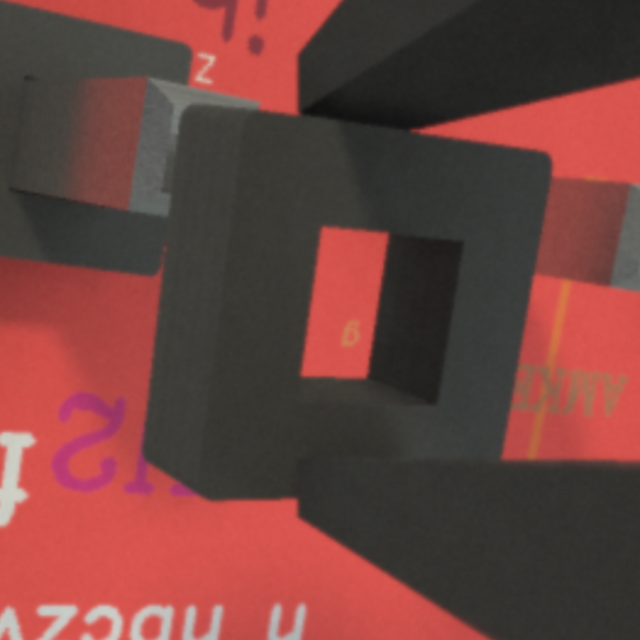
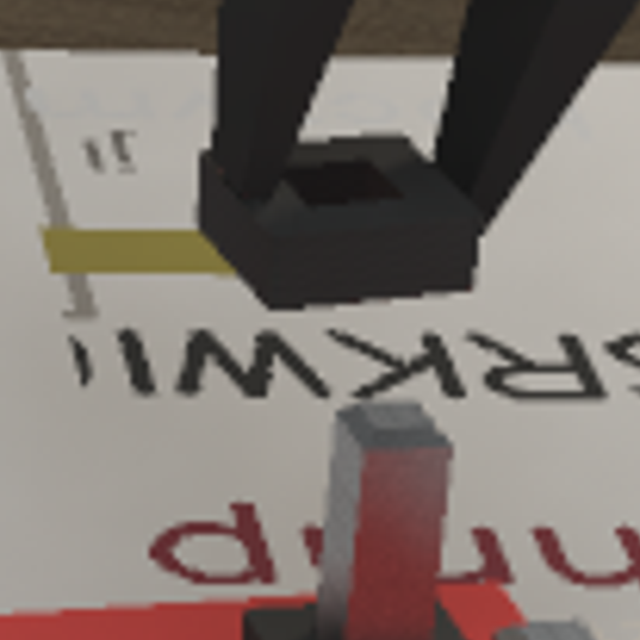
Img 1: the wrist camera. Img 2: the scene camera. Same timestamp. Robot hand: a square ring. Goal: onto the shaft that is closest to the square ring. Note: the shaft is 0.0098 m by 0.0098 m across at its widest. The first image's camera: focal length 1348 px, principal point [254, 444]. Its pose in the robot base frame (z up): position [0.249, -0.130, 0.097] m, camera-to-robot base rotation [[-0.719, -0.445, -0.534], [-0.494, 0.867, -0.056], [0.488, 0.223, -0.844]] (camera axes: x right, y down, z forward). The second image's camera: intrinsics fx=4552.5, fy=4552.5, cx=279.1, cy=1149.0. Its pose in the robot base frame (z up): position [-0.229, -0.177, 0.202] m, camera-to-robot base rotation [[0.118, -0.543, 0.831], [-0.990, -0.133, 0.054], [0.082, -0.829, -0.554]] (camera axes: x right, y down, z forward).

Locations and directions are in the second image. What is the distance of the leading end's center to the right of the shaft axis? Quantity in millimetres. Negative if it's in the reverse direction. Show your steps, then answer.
Leading end at [334, 258], shaft at [395, 414]
Gap along the axis ≈ 17.7 mm
Pushed straight on, it lands at [319, 419]
Its miss has a component of 75.6 px to the left
Scale that way ≈ 9.66 px/mm
Offset = 75.6 / 9.66 = 7.8 mm
So: -7.8

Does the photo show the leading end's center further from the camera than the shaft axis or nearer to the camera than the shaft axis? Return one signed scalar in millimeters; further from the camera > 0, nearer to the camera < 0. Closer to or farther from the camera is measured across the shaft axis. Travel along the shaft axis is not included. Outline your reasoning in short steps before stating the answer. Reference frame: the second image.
The second image: leading end at [334, 258], shaft at [395, 414]
The first image: leading end at [312, 298], shaft at [205, 156]
Let g be the gap along the axis, d the offset away from the second image's camera, and s the offset to the right in the second image
s ≈ -7.8 mm
In the second image it looks 14.8 mm out along the axis: 0.91 g + 0.41 d = 14.8
In the first image it looks 7.7 mm out along the axis: 0.46 g - 0.81 d + 0.37 s = 7.7
Solving: g = 17.6 mm, d = -3.1 mm
So: -3.1

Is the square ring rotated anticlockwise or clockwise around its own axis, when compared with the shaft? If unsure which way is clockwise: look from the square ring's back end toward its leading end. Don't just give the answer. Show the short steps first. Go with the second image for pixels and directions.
Across its leading end, its midline runs from [230, 269] to [436, 248]
Matched to the shaft, that would run from [228, 266] to [439, 250]
So it's rolled about 3° anticlockwise
So: Anticlockwise
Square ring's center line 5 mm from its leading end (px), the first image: [354, 311]
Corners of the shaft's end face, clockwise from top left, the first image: [174, 104], [249, 120], [235, 205], [161, 192]
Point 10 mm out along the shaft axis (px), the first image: [272, 162]
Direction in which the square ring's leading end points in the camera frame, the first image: [-0.48, -0.26, 0.84]
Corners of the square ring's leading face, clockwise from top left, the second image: [193, 226], [396, 205], [478, 291], [268, 314]
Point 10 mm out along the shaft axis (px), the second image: [404, 324]
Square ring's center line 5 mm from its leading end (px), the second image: [337, 212]
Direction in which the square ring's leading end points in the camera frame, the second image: [-0.05, 0.83, 0.56]
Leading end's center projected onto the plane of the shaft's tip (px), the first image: [191, 267]

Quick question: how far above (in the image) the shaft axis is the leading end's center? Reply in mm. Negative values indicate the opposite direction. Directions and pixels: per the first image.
-8.4

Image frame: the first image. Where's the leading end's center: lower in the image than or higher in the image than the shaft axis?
Lower
